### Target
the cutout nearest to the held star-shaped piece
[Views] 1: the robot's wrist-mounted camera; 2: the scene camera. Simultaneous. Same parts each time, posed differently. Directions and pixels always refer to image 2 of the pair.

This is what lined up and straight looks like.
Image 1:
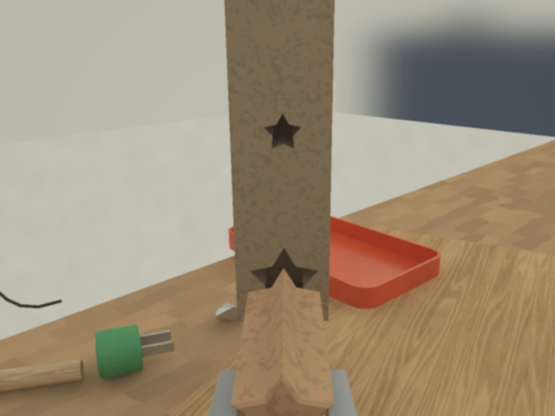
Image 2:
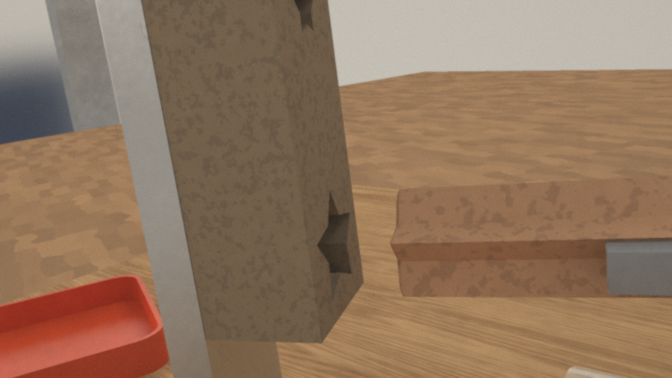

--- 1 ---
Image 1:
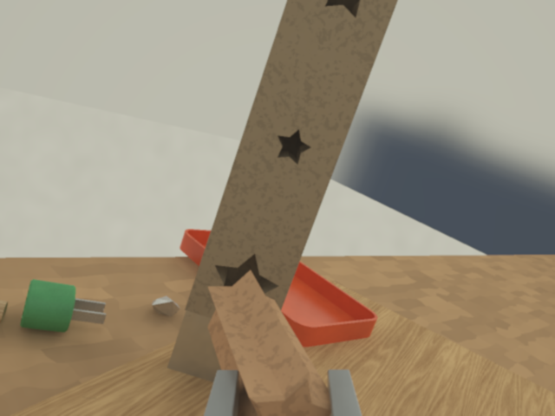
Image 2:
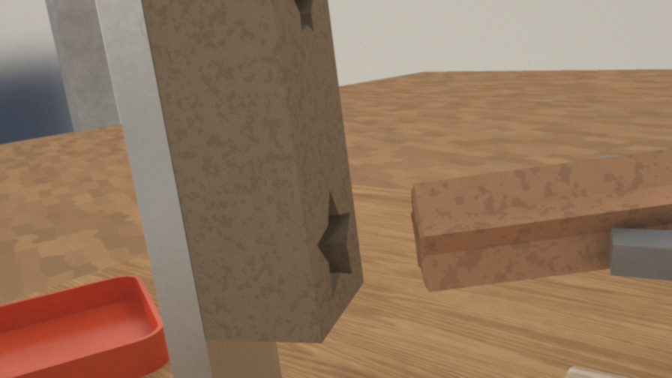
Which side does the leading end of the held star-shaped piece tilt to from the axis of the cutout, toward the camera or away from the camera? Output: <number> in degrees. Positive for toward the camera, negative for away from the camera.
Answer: 16.3
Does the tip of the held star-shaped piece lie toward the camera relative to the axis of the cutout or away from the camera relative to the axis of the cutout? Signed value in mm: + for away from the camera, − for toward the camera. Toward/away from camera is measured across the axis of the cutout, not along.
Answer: -2

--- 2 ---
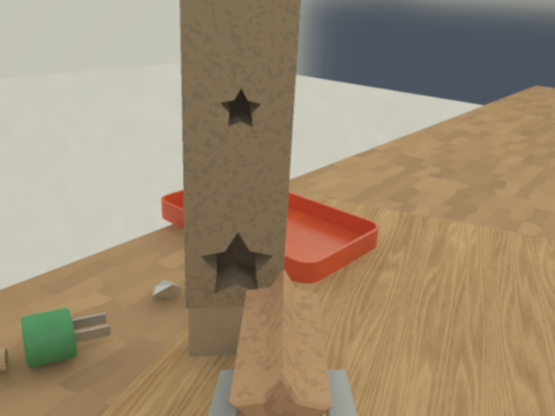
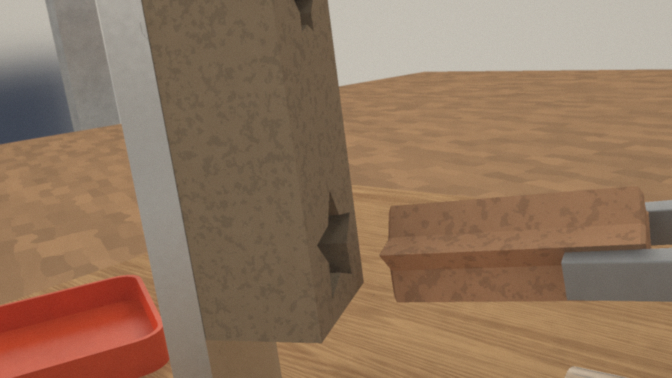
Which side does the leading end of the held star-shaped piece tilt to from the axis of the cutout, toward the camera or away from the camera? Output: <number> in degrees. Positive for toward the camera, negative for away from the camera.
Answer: -9.1
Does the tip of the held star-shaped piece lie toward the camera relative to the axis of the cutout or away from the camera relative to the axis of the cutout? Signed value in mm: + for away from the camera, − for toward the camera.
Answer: 21

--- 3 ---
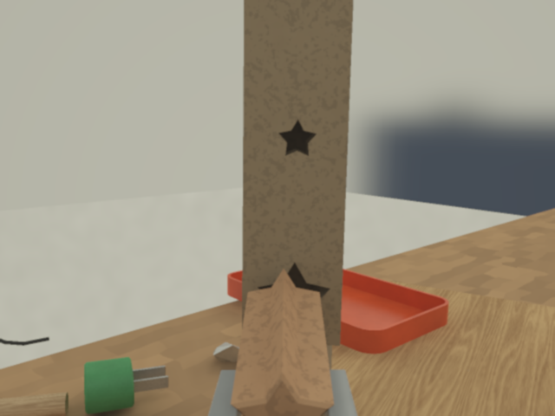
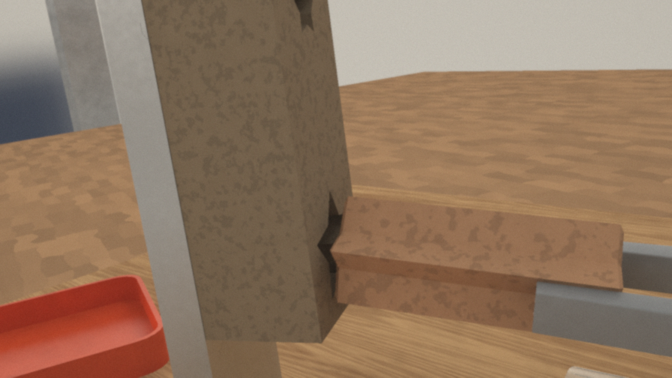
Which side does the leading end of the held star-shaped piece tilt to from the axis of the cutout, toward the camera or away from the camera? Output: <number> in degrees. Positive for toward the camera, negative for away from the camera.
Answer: 2.6
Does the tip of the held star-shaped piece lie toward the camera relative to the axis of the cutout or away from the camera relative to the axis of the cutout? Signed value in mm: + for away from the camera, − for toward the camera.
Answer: -4

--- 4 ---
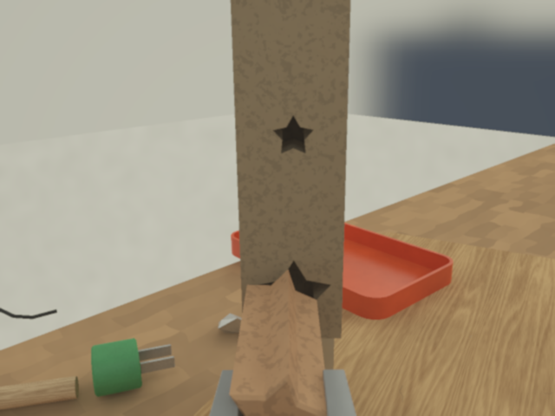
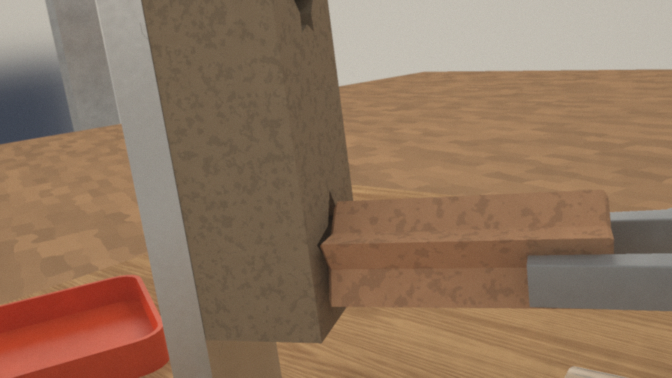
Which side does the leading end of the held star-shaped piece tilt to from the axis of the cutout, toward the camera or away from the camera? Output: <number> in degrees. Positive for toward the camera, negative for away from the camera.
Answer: 0.0
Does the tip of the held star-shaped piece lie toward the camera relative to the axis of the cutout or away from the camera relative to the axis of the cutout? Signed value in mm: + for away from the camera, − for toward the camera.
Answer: -5
